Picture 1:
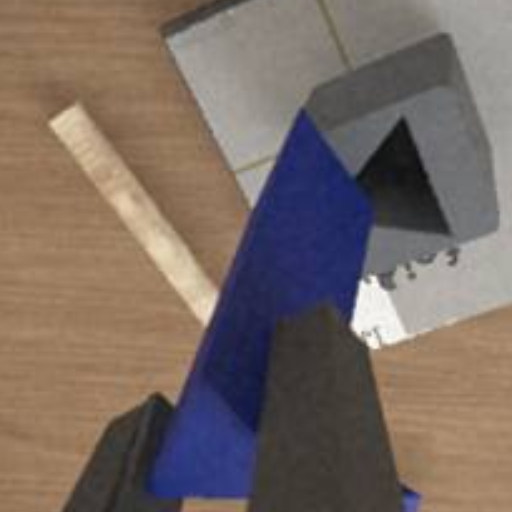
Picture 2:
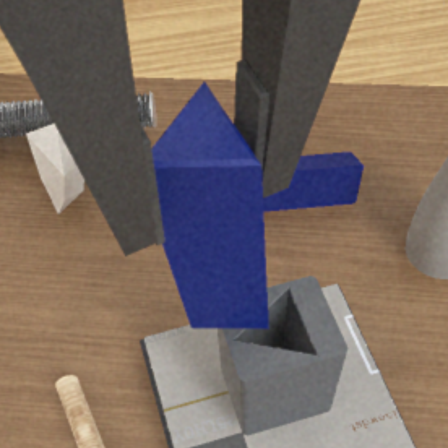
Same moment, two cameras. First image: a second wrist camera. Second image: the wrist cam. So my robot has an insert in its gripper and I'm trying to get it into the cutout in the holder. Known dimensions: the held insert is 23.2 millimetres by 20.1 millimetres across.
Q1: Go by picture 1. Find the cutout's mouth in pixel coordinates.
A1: [392, 191]
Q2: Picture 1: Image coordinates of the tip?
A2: [309, 174]
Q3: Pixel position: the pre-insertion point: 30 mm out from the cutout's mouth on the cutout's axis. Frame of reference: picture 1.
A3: [382, 258]
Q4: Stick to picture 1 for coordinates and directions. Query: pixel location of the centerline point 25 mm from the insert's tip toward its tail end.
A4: [287, 246]
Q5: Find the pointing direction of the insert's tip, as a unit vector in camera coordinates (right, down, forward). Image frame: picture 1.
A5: [0.10, -0.65, 0.75]
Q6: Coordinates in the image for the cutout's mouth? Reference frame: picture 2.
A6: [279, 326]
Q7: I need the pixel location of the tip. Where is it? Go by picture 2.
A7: [231, 309]
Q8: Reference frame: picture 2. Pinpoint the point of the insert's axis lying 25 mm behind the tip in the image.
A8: [223, 268]
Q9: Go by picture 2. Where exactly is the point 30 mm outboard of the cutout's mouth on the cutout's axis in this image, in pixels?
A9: [284, 265]
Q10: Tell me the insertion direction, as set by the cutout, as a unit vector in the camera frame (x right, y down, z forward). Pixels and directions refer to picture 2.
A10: [0.05, 0.46, 0.89]
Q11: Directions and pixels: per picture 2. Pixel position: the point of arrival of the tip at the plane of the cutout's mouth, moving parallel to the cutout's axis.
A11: [231, 313]
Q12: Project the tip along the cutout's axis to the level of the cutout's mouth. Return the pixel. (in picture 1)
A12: [311, 170]
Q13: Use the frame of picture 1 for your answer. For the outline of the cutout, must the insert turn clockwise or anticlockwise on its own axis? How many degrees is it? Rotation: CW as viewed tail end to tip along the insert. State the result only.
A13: 10.1° clockwise
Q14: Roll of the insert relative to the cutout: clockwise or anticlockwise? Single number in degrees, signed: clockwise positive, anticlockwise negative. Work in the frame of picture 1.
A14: -10.1
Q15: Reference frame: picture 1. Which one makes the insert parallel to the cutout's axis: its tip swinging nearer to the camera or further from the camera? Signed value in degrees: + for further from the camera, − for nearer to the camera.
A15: 7.9
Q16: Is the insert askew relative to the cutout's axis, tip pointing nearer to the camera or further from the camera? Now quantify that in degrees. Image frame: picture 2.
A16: 7.5° further
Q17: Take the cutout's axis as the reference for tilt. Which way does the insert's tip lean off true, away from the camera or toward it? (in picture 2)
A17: Away
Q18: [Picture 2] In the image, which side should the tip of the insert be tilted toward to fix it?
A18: Left
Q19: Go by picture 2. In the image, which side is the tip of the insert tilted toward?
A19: Right
